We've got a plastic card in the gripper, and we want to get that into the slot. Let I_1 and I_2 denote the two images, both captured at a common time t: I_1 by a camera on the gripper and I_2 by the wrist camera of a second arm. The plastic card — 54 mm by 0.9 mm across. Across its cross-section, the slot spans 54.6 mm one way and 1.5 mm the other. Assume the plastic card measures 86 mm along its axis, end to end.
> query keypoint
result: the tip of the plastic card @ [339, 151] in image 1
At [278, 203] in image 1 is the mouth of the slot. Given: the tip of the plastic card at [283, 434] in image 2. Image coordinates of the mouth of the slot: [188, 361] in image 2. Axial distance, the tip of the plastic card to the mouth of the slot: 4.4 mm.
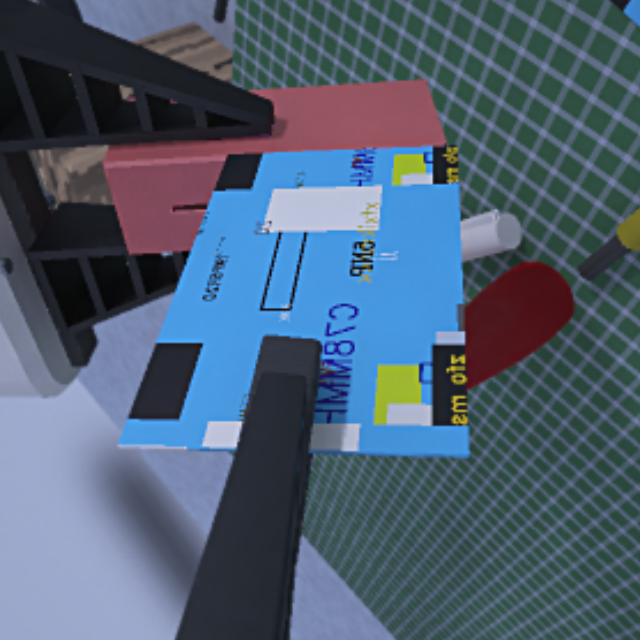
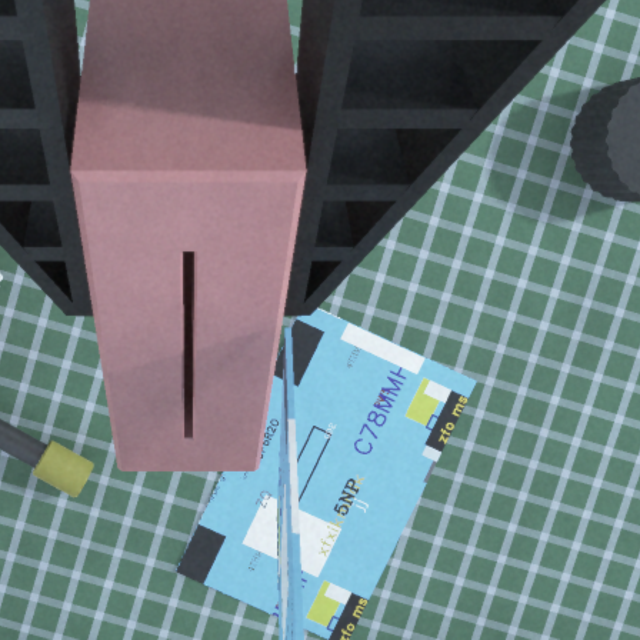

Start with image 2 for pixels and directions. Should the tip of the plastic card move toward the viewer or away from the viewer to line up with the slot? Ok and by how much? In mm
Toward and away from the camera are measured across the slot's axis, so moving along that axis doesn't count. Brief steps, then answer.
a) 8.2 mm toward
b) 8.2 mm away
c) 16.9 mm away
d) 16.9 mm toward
Image 2: leading end at [283, 434], slot at [188, 361]
Image 1: leading end at [339, 151], slot at [278, 203]
Let g be the gap along the axis, d the offset away from image 2's camera, and s the offset to the right in image 2
s ≈ 14.4 mm
In image 2 it looks 11.8 mm out along the axis: 0.86 g + 0.5 d - 0.03 s = 11.8
In image 1 it looks 13.8 mm across the axis (right is positive): 0.98 d - 0.19 s = 13.8
Solving: g = 4.4 mm, d = 16.9 mm
Answer: d
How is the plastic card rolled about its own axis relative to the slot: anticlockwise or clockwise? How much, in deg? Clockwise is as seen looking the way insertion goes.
3° anticlockwise
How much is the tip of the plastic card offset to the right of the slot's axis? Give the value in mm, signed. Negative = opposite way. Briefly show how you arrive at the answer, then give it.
Leading end at [283, 434], slot at [188, 361]
Gap along the axis ≈ 4.4 mm
Pushed straight in, it lands at [281, 410]
Its miss has a component of 90.5 px to the right
Scale that way ≈ 6.27 px/mm
Offset = 90.5 / 6.27 = 14.4 mm
Answer: 14.4
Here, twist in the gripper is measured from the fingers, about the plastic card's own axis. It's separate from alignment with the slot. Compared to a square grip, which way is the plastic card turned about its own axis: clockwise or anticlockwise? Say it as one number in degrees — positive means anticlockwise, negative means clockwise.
8
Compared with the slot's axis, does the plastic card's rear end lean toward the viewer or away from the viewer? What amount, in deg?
8° toward
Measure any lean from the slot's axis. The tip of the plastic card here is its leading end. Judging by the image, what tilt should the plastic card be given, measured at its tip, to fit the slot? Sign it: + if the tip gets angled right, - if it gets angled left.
-3°
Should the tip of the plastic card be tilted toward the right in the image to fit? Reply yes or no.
no
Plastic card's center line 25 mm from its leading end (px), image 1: [328, 214]
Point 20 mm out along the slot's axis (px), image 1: [276, 248]
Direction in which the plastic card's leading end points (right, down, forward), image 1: [0.11, -0.73, 0.68]
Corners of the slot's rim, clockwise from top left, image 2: [182, 256], [194, 256], [192, 437], [184, 437]
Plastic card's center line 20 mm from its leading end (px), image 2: [286, 550]
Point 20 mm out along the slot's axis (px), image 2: [188, 487]
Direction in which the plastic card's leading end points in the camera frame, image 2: [0.05, -0.70, 0.71]
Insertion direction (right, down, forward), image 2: [0.00, -0.79, 0.61]
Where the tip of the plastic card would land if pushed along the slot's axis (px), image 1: [339, 142]
